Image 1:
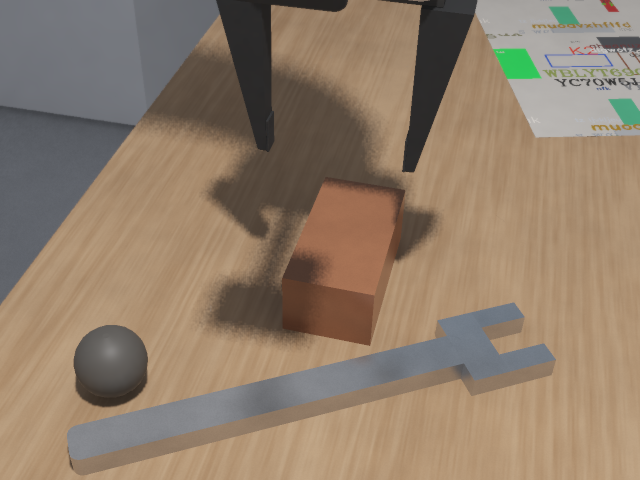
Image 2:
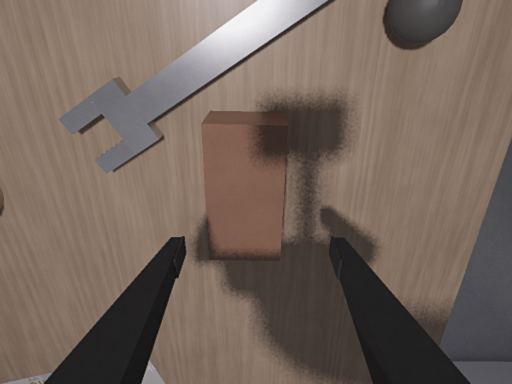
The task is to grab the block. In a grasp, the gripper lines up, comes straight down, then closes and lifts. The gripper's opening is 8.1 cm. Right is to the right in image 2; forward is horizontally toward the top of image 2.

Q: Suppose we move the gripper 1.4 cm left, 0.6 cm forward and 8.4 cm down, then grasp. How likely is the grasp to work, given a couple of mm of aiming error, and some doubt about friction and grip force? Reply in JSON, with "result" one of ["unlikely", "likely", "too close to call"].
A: {"result": "likely"}

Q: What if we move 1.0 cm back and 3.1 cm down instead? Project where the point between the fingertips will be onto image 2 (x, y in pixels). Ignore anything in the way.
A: (257, 231)

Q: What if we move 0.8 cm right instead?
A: (272, 244)

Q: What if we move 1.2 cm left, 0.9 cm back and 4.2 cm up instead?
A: (230, 313)

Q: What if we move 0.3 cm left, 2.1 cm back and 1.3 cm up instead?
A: (252, 290)

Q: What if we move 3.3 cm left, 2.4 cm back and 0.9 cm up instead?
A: (199, 288)

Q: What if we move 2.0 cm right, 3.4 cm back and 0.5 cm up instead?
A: (291, 297)

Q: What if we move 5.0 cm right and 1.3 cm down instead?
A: (341, 232)

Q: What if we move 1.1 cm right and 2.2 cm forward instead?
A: (278, 211)
